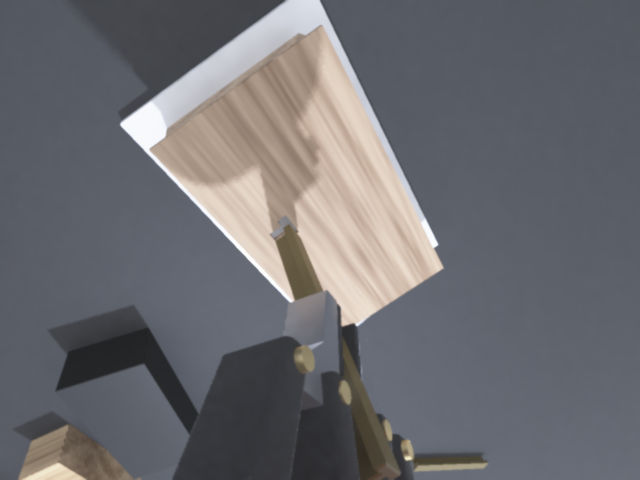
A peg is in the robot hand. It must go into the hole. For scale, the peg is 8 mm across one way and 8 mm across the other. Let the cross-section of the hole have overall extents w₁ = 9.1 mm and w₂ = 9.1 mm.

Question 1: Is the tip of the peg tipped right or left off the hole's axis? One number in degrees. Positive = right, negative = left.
+1
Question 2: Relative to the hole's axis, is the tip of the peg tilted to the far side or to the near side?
Near side
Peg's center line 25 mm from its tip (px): [302, 280]
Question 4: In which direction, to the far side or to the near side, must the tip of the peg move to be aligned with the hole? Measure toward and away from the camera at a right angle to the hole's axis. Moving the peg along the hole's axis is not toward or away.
Near side
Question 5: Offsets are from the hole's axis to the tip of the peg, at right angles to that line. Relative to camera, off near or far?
Far
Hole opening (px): [282, 230]
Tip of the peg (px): [285, 236]
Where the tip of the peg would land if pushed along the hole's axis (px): [284, 232]
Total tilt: 2°
